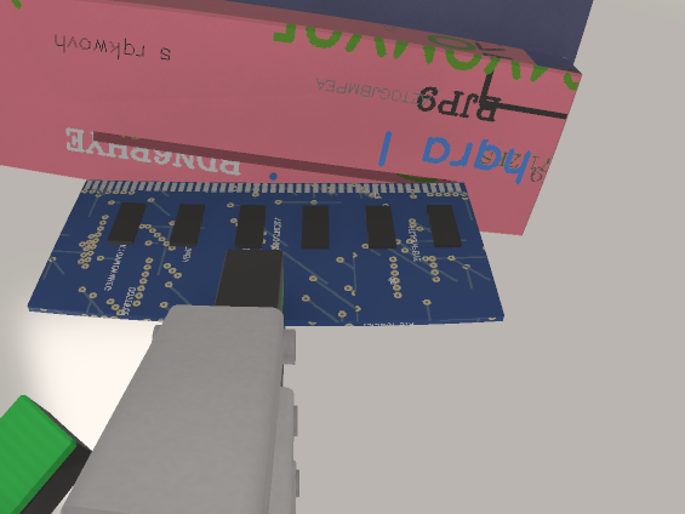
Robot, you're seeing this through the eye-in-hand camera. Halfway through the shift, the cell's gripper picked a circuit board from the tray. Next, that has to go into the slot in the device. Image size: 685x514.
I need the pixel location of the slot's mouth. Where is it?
(275,162)
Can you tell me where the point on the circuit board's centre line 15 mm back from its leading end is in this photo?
(267,225)
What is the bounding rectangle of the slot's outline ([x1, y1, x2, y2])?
[97, 131, 452, 189]
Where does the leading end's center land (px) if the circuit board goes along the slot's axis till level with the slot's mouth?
(273,166)
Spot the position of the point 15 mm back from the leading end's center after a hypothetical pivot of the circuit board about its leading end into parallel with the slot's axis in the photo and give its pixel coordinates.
(268,222)
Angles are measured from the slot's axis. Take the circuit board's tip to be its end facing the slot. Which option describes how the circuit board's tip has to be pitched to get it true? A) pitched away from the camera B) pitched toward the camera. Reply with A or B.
A
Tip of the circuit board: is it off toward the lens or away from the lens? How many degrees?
Toward the lens, 4°
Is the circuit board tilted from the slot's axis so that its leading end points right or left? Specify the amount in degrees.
0°
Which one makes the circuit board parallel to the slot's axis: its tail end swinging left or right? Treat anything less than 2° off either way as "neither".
neither
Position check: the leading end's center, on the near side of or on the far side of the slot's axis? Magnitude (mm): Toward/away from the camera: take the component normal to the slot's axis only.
1 mm to the far side
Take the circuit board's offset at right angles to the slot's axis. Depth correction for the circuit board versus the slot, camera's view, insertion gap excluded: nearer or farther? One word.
nearer
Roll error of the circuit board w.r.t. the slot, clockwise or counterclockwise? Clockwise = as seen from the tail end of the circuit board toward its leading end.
counterclockwise
